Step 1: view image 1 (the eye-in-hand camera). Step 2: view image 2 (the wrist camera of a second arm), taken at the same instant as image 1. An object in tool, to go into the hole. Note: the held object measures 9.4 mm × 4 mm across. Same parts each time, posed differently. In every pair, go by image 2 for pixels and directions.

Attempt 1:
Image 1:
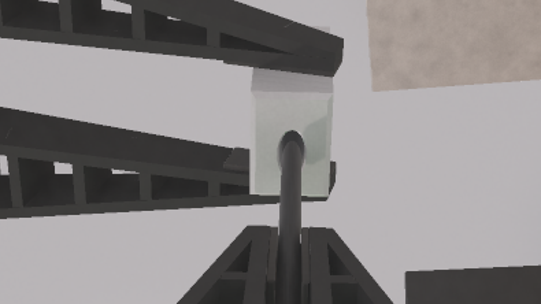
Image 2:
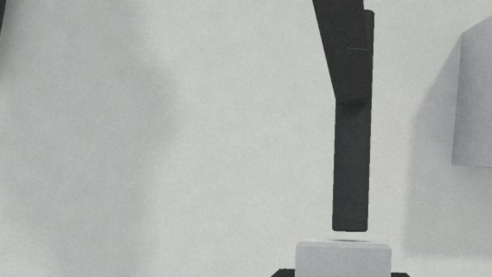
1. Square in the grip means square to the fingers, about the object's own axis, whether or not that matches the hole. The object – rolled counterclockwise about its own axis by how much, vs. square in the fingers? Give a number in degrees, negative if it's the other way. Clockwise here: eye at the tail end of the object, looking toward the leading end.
0
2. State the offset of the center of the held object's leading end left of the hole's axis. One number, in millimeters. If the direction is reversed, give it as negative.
0.0
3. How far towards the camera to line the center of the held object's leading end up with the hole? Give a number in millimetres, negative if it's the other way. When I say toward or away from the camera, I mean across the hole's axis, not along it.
0.0
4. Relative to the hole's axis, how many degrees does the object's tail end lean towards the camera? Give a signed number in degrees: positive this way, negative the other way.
0
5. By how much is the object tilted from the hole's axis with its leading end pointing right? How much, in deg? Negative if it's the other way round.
0
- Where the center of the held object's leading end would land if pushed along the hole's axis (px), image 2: (349, 240)

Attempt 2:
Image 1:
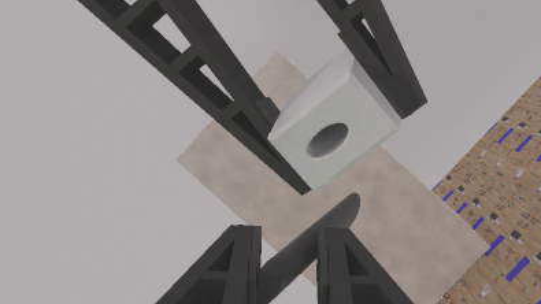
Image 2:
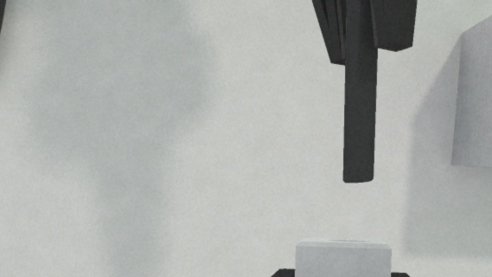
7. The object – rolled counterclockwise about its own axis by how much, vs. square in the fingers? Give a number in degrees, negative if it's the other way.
-23
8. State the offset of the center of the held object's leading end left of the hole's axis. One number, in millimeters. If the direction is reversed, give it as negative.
-1.9
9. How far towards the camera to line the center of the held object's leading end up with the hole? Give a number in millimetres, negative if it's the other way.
11.5
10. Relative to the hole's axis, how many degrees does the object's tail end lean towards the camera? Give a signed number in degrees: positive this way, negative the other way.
13
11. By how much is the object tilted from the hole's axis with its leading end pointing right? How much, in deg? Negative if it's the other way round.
0
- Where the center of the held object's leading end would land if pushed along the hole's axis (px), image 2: (356, 238)

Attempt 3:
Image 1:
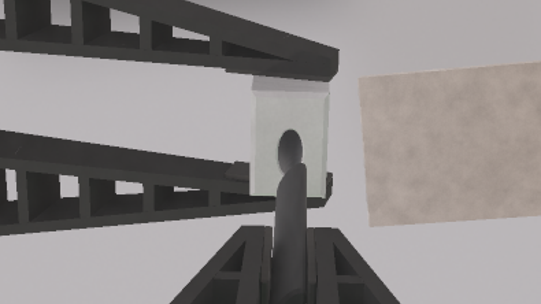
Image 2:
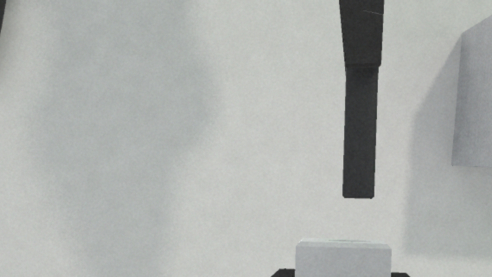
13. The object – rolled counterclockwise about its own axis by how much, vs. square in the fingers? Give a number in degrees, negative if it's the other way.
-32
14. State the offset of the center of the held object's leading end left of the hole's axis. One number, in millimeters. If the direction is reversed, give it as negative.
-1.9
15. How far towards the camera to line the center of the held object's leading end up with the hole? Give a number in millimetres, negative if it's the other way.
0.5
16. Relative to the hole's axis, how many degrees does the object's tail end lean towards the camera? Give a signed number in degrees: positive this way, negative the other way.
0
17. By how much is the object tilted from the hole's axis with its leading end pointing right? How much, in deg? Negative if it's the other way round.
0
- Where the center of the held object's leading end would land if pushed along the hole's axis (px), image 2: (356, 240)
